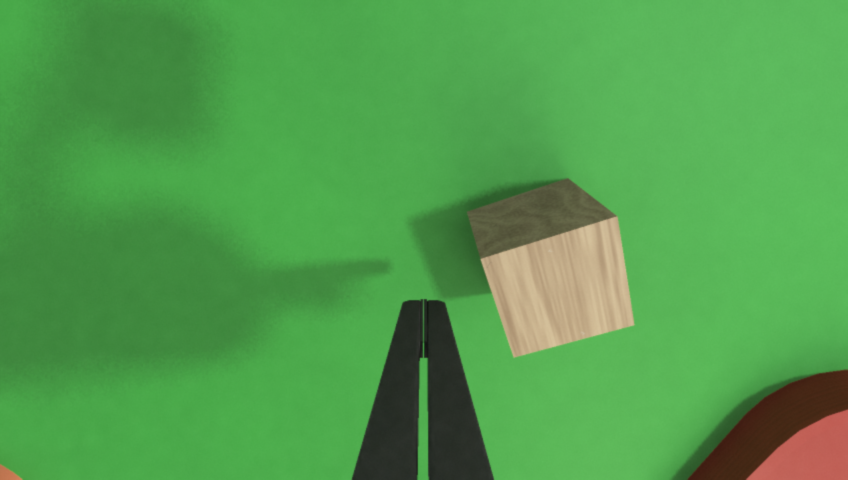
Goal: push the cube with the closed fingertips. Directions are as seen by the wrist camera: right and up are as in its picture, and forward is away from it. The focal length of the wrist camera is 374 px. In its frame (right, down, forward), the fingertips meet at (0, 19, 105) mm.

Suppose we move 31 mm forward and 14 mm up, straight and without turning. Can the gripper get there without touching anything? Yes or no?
No
